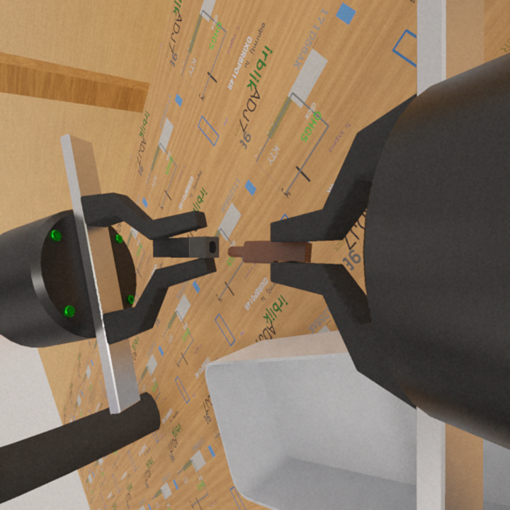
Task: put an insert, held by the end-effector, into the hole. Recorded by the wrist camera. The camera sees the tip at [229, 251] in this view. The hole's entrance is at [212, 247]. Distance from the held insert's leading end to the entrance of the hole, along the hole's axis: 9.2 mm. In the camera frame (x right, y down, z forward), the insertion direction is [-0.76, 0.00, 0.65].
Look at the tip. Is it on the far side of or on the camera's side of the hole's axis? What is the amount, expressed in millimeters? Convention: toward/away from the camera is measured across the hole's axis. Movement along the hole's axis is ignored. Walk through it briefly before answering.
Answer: Tip at [229, 251], hole at [212, 247]
Gap along the axis ≈ 9.2 mm
Pushed straight in, it lands at [214, 251]
Its miss has a component of 1.4 px away from the camera
Scale that way ≈ 1.76 px/mm
Offset = 1.4 / 1.76 = 0.8 mm
Answer: 0.8 mm to the far side
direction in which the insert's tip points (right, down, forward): [-0.75, -0.01, 0.66]
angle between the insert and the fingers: 17°
